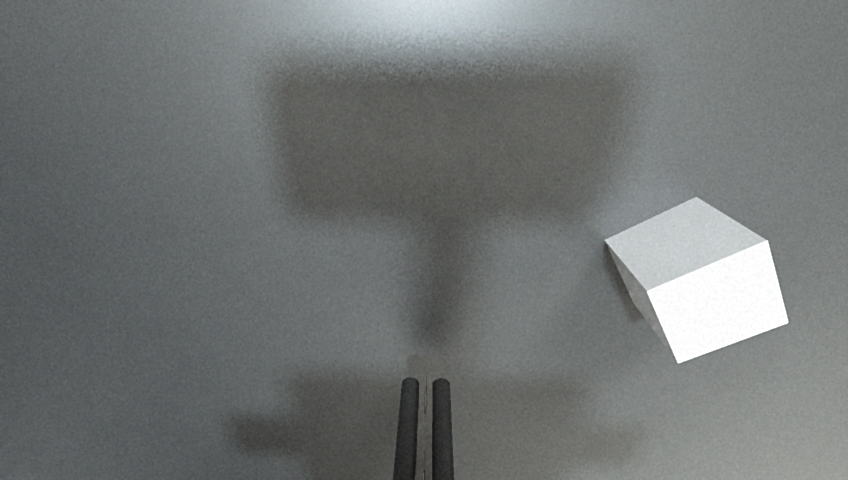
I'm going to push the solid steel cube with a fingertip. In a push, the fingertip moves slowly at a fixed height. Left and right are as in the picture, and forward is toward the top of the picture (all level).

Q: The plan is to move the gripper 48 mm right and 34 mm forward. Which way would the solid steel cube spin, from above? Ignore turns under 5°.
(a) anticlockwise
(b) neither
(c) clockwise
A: c

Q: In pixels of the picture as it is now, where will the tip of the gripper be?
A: (664, 275)

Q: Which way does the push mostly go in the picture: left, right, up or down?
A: right

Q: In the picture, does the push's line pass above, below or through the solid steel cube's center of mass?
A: Above it
